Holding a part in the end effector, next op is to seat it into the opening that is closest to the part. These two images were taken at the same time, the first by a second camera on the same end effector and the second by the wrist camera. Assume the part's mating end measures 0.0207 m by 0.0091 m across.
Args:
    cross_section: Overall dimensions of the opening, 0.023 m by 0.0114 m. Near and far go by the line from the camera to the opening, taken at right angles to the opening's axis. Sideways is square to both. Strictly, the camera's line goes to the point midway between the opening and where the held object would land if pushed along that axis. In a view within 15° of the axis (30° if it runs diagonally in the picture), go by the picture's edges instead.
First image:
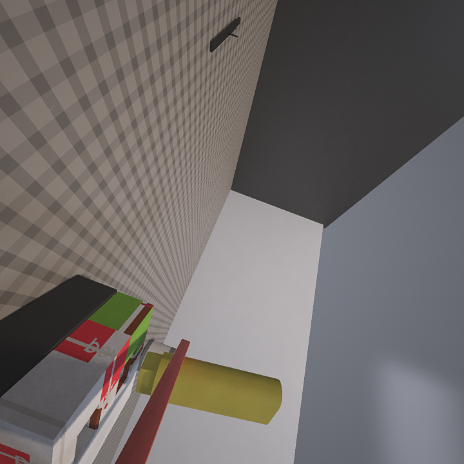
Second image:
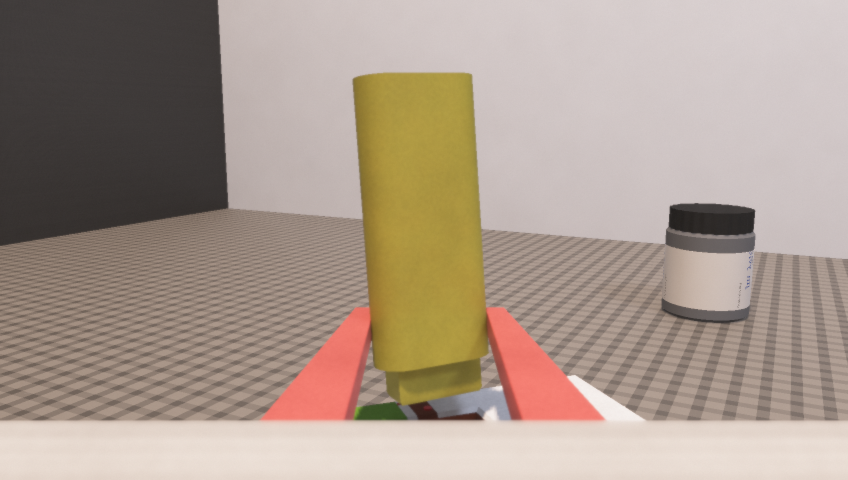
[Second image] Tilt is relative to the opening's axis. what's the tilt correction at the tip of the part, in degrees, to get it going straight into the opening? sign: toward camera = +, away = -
-5°
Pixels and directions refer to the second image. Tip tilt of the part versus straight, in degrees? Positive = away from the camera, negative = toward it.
-5°
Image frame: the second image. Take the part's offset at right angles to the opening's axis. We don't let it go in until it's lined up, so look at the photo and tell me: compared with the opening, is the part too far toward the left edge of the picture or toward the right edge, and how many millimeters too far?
Toward the left edge, 1.7 mm
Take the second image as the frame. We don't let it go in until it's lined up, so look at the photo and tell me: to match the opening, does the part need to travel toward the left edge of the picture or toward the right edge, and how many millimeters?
Toward the right edge, 1.7 mm
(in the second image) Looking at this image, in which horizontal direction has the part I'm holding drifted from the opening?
To the left.
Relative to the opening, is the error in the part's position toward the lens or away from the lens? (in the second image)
Away from the lens
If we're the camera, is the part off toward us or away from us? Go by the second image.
away from us
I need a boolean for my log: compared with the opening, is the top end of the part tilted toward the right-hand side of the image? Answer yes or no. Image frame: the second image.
no
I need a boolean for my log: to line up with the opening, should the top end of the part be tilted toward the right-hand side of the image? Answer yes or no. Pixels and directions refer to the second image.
yes
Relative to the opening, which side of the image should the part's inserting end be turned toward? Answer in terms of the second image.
Left
